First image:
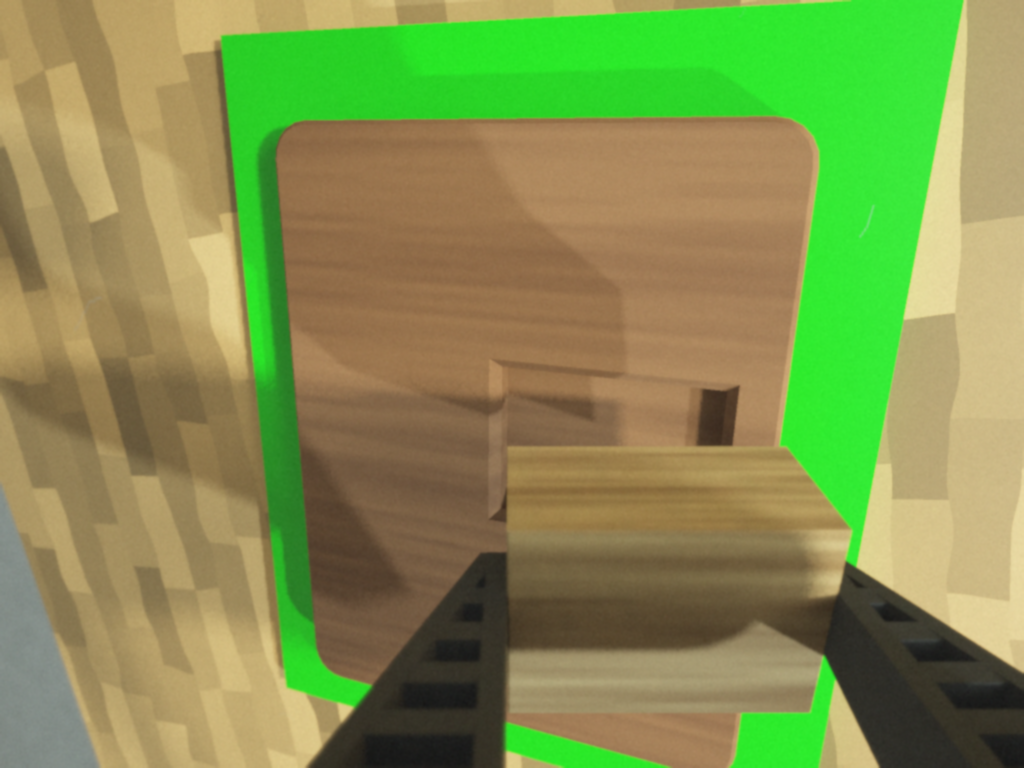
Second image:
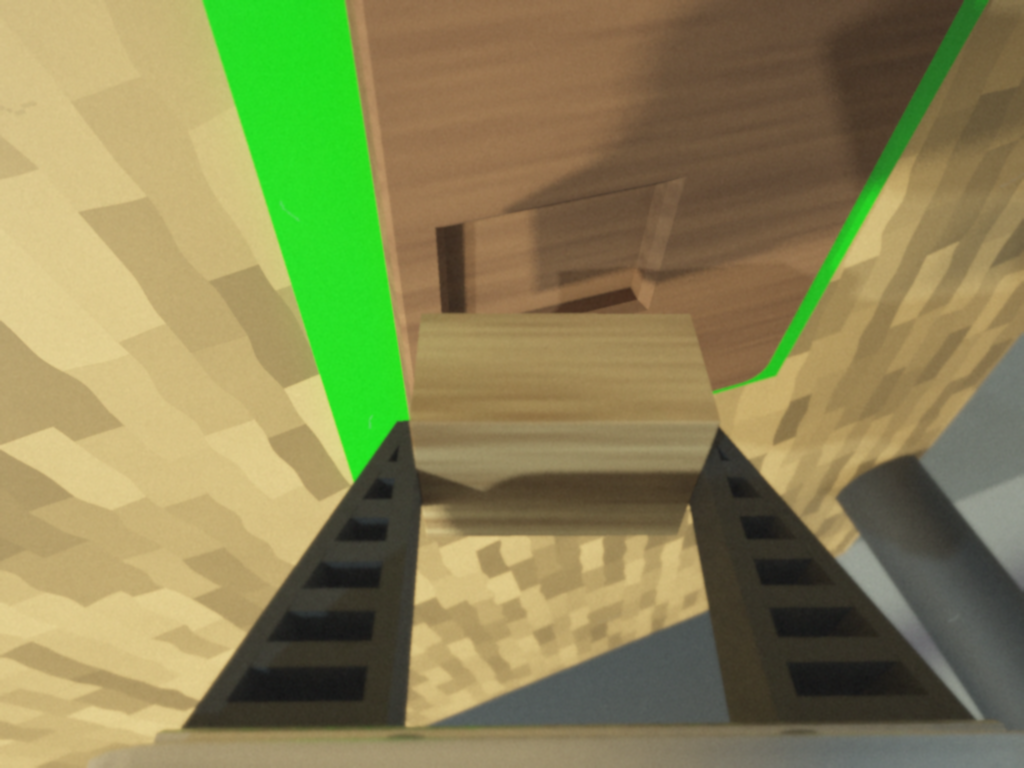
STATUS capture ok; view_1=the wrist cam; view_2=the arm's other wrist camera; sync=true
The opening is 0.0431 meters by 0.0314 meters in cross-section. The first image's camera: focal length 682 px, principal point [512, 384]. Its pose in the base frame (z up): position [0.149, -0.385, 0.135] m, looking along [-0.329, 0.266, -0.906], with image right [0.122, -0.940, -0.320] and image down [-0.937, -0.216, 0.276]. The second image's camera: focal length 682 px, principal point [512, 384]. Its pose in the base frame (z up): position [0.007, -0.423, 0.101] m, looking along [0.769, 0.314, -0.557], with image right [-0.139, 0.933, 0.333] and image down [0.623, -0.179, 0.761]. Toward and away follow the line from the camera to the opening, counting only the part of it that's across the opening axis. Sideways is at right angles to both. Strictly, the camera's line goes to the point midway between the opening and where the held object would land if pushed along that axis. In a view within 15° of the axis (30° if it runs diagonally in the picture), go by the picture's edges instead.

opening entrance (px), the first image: [602, 458]
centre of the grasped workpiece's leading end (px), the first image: [639, 529]
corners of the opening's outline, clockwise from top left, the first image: [498, 369], [726, 394], [709, 549], [497, 512]
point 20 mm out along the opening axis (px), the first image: [578, 503]
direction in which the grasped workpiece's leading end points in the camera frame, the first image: [0.00, -0.39, 0.92]
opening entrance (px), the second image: [557, 274]
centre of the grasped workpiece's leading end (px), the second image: [550, 378]
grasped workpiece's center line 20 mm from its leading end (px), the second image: [557, 475]
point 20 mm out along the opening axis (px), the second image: [598, 350]
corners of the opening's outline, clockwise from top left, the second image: [447, 234], [673, 187], [641, 305], [453, 352]
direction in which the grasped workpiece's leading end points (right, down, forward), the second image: [-0.02, -0.74, 0.67]
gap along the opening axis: 24 mm
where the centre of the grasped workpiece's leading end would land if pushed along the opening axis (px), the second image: [505, 283]
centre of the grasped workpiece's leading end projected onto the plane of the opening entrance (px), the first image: [658, 470]
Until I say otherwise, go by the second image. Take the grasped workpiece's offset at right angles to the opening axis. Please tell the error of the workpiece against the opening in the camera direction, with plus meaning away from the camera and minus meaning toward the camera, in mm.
-5 mm
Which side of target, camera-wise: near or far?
Near.
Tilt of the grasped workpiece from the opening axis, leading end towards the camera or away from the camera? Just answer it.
away
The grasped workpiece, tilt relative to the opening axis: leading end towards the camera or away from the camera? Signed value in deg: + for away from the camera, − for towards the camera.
13
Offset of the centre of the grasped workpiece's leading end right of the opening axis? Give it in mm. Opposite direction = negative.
-10
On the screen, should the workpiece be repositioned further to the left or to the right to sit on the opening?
It should be repositioned further to the right.
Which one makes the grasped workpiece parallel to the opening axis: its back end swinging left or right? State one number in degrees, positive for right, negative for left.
15
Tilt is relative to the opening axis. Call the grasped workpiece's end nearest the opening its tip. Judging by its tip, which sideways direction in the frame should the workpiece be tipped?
Left
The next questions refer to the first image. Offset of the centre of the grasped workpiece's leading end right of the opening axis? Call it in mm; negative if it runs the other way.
11
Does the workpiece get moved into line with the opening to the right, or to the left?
left
